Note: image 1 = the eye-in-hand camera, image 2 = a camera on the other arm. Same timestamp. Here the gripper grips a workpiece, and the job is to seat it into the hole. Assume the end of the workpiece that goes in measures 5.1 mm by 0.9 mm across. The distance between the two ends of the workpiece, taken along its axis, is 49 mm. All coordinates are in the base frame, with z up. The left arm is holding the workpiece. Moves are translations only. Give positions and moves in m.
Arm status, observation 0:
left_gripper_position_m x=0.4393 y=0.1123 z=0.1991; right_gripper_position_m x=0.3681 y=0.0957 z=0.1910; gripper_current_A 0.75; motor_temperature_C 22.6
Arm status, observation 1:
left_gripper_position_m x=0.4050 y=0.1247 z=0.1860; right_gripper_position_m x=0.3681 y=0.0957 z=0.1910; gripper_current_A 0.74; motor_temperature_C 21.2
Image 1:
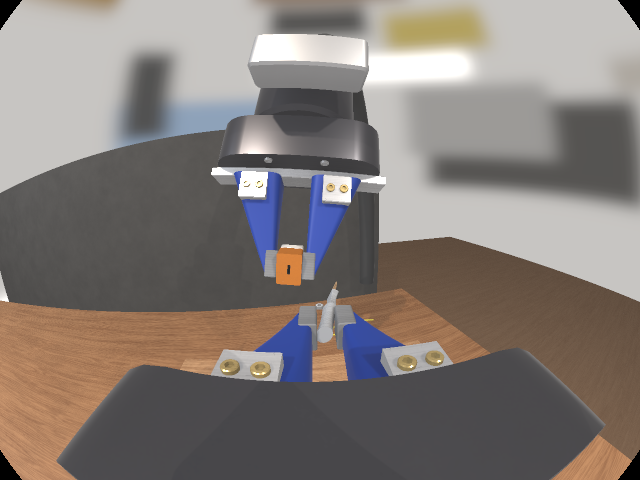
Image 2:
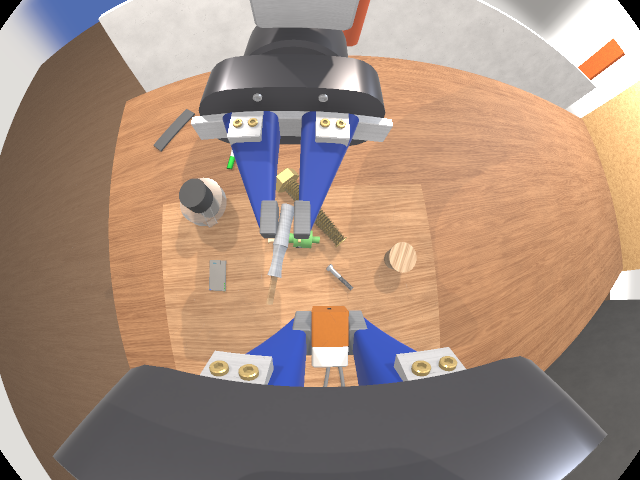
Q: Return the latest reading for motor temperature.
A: 21.2 C
